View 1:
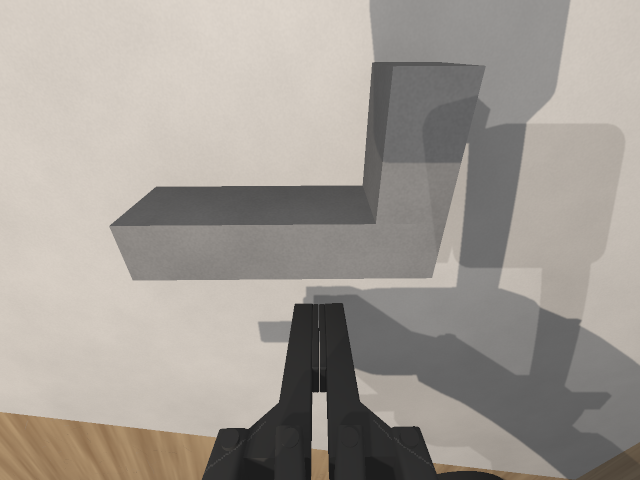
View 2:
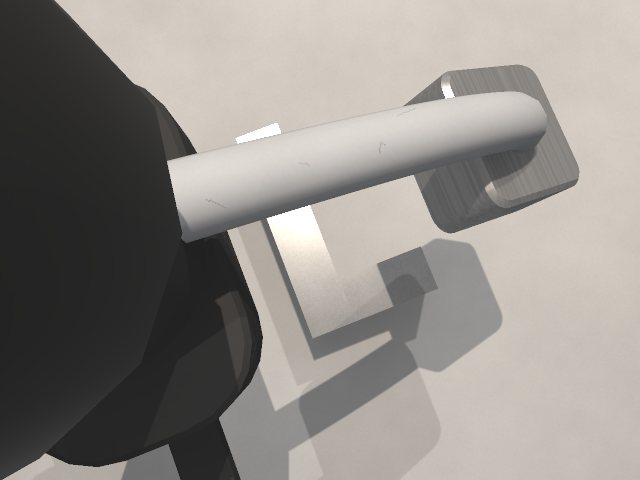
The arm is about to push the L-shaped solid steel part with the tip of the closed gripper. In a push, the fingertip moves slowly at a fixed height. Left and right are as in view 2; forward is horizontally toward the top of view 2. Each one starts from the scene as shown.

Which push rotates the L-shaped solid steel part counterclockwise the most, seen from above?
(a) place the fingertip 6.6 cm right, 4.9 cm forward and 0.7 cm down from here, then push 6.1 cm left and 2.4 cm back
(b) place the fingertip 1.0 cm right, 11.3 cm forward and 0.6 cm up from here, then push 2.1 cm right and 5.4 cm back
(a)

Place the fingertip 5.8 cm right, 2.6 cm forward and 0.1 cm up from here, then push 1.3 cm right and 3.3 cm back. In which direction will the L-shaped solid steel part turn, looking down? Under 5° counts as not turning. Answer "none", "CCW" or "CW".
CW

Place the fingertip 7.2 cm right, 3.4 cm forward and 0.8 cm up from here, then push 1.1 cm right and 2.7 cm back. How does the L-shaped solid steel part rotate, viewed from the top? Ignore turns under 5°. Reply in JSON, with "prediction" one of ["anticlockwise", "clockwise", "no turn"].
{"prediction": "clockwise"}

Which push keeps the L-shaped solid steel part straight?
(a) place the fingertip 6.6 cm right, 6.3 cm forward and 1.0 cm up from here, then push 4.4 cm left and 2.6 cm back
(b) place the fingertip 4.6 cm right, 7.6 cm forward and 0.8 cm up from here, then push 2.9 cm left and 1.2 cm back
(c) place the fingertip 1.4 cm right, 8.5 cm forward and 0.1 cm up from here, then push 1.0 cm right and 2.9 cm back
(c)

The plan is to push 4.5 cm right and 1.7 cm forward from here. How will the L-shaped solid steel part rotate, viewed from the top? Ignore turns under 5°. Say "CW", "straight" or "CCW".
straight

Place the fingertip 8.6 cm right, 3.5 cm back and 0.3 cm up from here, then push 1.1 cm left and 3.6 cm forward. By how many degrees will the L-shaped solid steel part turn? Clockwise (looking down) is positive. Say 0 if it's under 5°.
-8
